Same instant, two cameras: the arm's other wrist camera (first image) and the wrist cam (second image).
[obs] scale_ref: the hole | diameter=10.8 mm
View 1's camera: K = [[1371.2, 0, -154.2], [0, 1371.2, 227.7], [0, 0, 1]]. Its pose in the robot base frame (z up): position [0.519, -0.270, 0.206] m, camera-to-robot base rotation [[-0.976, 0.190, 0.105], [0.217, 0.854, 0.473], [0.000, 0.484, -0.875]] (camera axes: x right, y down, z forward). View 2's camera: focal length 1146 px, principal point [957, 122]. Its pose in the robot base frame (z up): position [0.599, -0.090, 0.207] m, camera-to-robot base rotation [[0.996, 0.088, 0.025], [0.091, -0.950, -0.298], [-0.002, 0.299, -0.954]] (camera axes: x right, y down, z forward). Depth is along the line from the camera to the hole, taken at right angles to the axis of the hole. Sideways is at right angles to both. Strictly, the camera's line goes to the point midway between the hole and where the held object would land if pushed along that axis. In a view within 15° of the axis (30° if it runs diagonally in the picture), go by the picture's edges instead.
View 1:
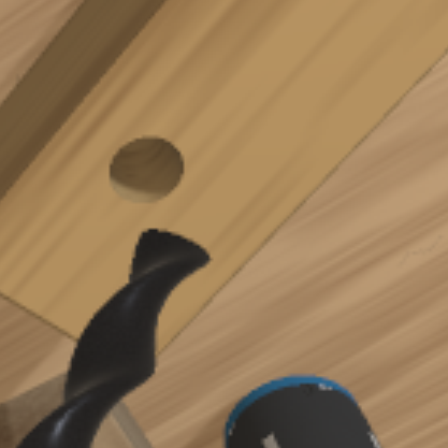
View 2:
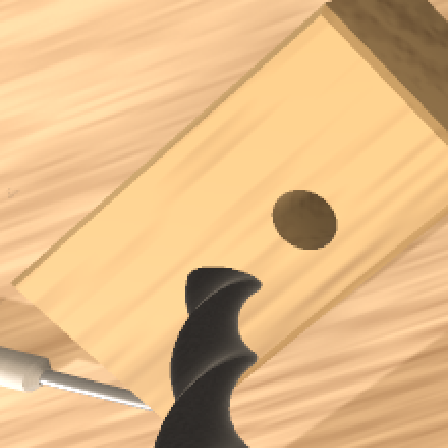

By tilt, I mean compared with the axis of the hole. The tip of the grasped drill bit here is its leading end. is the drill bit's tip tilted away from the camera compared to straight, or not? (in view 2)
yes
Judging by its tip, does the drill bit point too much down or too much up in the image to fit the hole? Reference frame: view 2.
up
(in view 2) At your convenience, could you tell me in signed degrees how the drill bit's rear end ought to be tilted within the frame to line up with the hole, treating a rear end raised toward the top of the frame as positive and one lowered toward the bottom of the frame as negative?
+17°
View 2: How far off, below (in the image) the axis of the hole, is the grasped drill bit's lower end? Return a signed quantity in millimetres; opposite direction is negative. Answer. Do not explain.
1
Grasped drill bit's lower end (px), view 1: [175, 247]
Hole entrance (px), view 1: [146, 170]
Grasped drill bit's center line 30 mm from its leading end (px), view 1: [98, 389]
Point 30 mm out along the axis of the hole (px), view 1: [191, 276]
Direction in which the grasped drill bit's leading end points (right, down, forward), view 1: [0.47, -0.53, 0.71]
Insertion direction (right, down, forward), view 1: [0.00, -0.48, 0.87]
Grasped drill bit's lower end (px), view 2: [225, 281]
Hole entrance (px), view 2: [304, 220]
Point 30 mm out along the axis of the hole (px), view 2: [190, 299]
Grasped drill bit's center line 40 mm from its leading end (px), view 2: [208, 413]
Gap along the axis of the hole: 23 mm
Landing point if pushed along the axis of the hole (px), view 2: [308, 222]
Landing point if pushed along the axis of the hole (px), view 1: [142, 169]
